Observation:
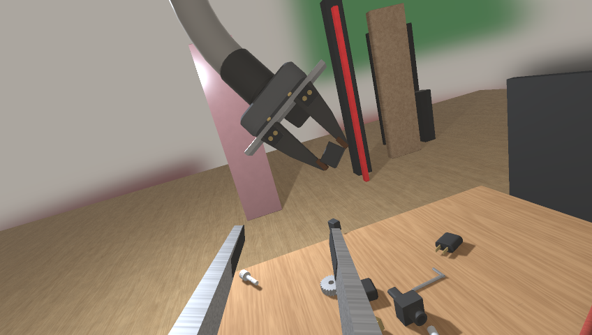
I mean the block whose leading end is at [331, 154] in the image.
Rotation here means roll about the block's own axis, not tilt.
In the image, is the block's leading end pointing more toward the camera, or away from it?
Toward
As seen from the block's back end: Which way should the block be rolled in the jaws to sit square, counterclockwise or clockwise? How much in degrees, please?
Counterclockwise, 17.5°
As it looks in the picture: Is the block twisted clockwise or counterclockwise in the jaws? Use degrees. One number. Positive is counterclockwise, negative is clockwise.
+17.5
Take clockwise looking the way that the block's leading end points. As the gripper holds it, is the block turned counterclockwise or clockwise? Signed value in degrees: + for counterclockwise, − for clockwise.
-17.5
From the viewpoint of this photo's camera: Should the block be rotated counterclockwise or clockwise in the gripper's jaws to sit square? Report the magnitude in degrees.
Clockwise, 17.5°
